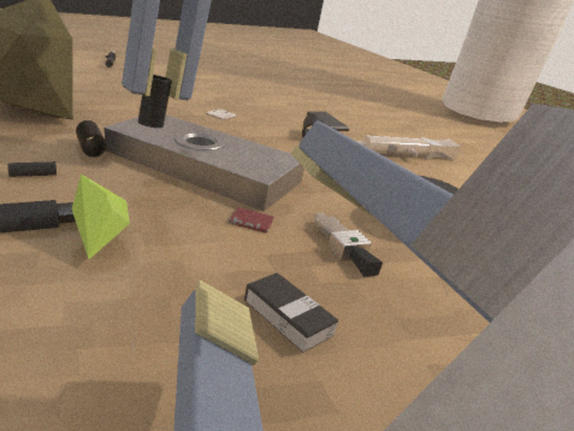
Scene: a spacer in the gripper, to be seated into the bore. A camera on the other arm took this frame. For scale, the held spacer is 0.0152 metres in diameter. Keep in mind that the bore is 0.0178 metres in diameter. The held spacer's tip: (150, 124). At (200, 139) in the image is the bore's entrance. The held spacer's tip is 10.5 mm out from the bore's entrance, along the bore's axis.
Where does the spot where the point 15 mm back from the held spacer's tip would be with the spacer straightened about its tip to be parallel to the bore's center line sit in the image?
(151, 98)

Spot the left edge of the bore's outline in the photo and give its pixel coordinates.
(185, 138)

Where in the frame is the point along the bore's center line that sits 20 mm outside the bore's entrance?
(203, 107)

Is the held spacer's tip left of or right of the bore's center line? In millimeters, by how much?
30 mm left

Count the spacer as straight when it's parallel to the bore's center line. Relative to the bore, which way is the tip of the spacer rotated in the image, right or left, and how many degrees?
Left, 7 degrees

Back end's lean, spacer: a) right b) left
a

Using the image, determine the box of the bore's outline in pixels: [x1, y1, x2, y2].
[185, 134, 214, 144]

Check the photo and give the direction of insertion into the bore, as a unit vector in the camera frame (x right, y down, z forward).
[-0.09, 0.86, 0.49]

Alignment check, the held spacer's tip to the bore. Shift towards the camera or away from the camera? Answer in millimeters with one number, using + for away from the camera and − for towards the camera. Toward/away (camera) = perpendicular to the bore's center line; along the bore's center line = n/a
11

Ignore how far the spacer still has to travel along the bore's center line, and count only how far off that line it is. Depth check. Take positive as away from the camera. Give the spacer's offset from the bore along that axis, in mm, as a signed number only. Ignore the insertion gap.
-11

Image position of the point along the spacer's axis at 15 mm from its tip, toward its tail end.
(155, 98)

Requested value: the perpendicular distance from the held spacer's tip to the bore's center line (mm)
32
